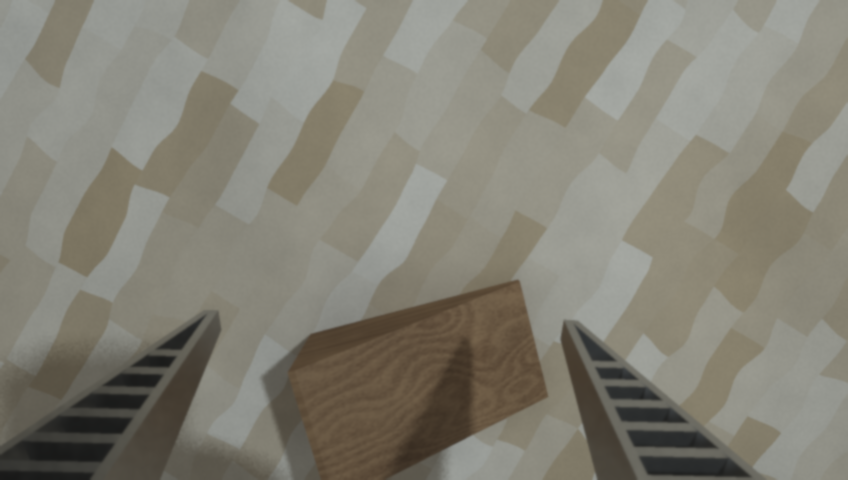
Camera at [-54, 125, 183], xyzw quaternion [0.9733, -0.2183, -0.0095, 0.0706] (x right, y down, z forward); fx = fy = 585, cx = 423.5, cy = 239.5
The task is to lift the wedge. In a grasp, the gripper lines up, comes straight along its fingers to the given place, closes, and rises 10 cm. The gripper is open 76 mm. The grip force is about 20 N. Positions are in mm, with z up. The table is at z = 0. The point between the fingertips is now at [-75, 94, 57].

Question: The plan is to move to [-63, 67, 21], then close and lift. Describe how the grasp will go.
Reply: A finger hits the wedge on the way in.

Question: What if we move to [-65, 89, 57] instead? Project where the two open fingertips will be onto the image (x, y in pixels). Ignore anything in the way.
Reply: [267, 319] and [609, 329]
